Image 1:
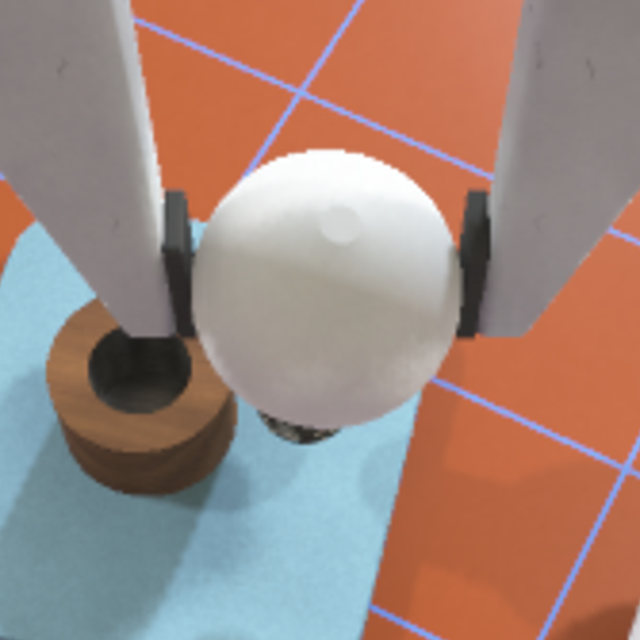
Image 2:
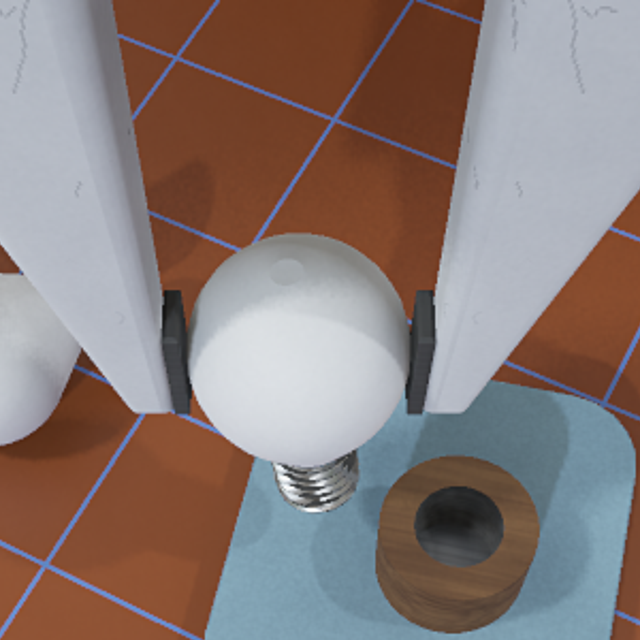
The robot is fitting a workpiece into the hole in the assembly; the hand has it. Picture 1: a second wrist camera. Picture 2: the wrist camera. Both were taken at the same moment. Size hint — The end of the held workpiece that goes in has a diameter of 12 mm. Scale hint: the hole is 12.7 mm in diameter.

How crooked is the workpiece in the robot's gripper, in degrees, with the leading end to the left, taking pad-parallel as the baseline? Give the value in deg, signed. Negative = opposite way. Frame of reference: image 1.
6

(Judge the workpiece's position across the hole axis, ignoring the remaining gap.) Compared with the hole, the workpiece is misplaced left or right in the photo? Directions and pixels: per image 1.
Right

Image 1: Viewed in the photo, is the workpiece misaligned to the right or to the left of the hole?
Right

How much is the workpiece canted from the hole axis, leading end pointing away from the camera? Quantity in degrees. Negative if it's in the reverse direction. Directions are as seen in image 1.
6

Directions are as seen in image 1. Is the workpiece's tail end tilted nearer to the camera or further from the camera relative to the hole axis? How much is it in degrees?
Nearer, 6°

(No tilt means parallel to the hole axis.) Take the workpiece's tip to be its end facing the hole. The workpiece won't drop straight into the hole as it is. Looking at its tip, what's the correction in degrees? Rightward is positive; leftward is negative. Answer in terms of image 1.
+4°

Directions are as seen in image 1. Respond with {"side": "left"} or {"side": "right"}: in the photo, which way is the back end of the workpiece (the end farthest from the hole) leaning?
{"side": "right"}

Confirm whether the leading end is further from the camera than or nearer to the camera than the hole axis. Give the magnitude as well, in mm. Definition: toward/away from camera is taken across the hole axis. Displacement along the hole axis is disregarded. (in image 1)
Nearer, 8 mm
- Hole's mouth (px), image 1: (139, 367)
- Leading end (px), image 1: (303, 400)
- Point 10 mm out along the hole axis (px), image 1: (130, 324)
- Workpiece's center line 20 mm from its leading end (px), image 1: (319, 326)
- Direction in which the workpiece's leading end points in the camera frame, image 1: [-0.10, 0.24, 0.96]
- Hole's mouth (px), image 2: (459, 526)
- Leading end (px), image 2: (317, 479)
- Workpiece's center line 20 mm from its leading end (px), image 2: (304, 391)
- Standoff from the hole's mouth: 3 mm
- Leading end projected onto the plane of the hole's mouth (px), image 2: (317, 490)
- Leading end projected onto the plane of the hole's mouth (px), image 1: (303, 412)

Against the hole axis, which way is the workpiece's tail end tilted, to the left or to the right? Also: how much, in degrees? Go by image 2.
Left, 5°

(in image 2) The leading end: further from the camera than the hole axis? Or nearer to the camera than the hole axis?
Further

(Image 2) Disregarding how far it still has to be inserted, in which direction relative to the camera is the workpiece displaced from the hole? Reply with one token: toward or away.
away
